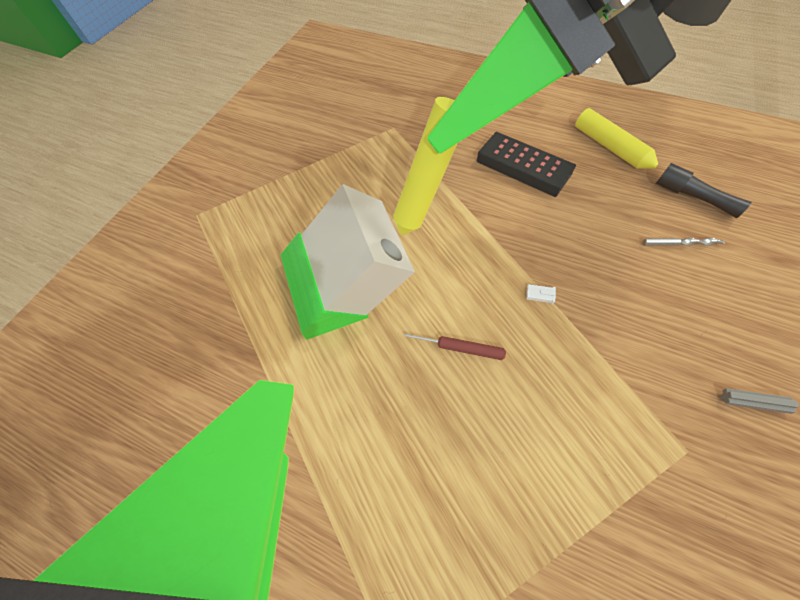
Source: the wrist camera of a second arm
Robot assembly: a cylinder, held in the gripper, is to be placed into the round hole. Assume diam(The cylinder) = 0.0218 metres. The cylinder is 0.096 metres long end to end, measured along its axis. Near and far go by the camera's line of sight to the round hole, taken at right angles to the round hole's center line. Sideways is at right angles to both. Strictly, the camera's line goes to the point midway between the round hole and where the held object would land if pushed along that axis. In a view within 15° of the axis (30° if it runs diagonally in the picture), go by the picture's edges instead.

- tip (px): (402, 232)
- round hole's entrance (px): (391, 249)
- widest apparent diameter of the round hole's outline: 28 px
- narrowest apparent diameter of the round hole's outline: 13 px
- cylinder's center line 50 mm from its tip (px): (425, 175)
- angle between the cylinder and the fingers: 28°
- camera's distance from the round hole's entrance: 29.8 cm
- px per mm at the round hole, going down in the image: 1.3
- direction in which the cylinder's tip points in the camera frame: [-0.30, 0.63, 0.72]
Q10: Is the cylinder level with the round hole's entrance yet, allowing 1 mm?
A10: no
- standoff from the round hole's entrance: 16.4 mm
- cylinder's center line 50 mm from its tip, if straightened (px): (449, 185)
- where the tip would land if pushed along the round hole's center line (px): (388, 246)
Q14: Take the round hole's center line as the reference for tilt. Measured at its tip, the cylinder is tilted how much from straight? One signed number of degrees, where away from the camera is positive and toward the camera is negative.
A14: +16°
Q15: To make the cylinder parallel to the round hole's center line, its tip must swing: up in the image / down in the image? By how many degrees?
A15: up, 19°
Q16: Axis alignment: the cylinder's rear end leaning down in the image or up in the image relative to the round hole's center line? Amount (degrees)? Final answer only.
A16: up, 19°
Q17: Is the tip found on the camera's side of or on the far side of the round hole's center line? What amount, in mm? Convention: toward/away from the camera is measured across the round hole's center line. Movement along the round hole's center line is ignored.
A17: camera's side, 0.3 mm
